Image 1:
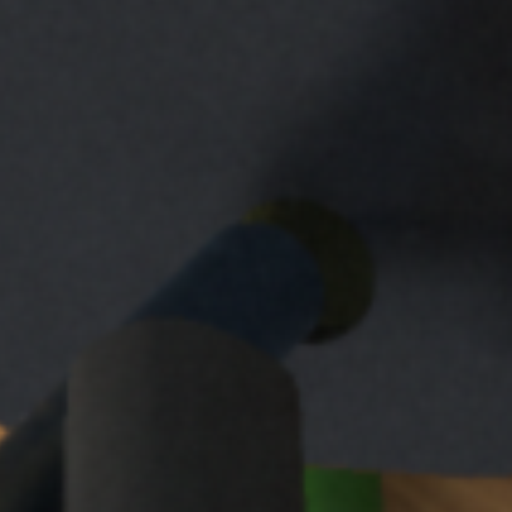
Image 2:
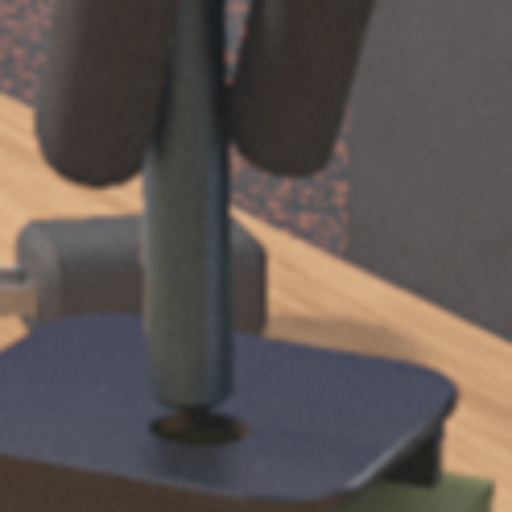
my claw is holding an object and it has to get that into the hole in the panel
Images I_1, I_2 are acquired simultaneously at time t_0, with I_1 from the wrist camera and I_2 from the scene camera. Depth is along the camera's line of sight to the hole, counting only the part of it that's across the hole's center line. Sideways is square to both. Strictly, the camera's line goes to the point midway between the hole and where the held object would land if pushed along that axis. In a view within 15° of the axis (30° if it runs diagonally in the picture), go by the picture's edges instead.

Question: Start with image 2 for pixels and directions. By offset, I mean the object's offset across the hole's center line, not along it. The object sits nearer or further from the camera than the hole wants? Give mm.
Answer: Further, 1 mm.
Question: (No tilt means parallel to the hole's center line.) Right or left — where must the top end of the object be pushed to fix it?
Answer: It must be pushed to the right.
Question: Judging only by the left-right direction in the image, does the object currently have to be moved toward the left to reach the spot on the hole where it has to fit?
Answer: No
